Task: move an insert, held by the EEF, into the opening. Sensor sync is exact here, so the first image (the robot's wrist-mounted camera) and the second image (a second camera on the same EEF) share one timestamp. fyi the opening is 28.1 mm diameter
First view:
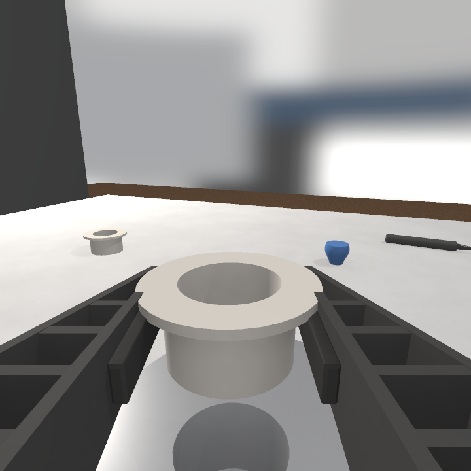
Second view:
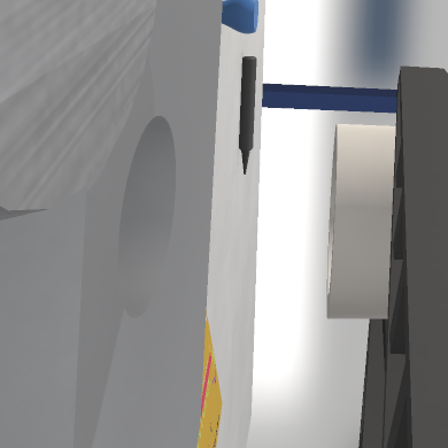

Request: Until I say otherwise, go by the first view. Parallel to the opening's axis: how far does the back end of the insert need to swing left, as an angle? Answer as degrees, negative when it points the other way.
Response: 0.0
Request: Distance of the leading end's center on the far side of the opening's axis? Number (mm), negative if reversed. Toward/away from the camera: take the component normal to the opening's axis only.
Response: 0.0
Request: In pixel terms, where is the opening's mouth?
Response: (231, 445)
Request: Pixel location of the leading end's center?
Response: (230, 352)
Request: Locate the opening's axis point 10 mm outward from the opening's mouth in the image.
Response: (230, 412)
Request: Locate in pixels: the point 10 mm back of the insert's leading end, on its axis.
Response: (230, 312)
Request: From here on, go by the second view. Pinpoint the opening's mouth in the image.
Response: (151, 212)
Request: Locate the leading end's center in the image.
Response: (331, 217)
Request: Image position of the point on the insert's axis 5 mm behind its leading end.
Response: (365, 217)
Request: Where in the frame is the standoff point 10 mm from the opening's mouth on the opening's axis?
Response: (222, 214)
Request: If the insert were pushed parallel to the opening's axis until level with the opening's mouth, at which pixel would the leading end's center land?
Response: (151, 213)
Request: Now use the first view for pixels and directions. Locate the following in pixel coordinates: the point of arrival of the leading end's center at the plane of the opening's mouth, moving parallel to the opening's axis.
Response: (231, 445)
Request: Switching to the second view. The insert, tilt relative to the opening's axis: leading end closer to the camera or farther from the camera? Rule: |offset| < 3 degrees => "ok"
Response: ok
